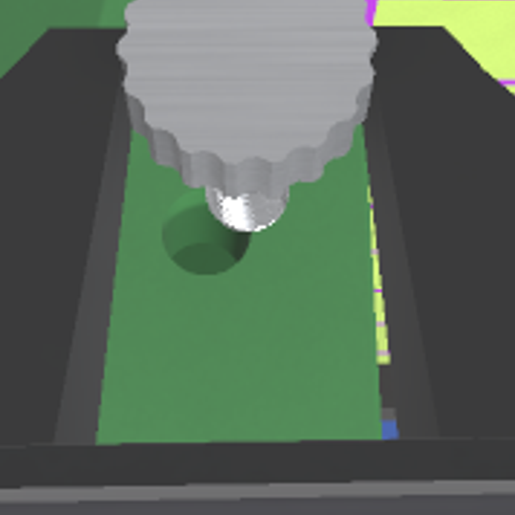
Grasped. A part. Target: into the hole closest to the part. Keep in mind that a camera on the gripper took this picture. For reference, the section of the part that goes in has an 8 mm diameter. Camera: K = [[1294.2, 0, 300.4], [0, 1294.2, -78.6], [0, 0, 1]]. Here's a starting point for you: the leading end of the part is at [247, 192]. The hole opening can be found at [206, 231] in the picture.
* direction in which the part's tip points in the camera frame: [-0.03, 0.54, 0.84]
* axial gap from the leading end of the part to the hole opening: 8.5 mm
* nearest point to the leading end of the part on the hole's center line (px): [209, 200]
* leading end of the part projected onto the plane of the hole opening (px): [243, 223]

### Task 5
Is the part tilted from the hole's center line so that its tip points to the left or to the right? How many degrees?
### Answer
3° right

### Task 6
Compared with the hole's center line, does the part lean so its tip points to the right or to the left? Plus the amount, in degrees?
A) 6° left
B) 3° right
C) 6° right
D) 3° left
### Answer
B

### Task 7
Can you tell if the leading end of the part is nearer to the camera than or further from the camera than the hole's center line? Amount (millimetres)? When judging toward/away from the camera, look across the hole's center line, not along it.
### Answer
1.2 mm further

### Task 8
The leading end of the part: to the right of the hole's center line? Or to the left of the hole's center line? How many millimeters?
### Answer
3.5 mm right

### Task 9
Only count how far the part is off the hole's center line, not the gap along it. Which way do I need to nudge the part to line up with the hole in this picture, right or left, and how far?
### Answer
Left, 3.5 mm
